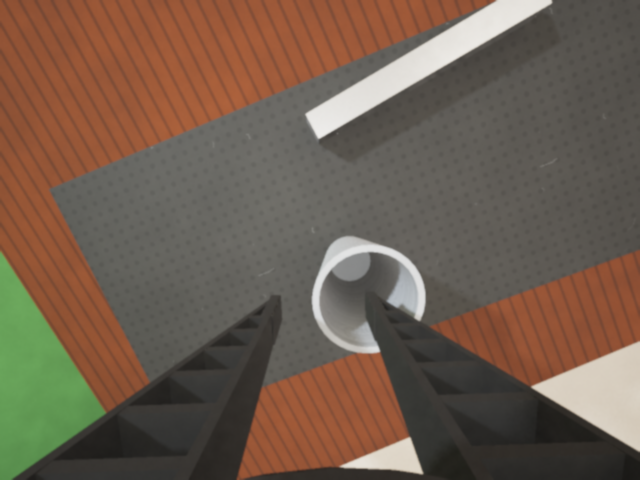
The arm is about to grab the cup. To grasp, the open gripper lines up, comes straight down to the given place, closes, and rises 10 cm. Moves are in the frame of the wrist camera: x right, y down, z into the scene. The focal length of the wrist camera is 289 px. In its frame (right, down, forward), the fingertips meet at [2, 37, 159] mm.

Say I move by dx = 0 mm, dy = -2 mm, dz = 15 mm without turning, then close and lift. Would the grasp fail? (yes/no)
no

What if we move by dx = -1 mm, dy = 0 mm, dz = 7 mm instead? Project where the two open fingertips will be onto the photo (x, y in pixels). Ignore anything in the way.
[281, 304] and [361, 301]
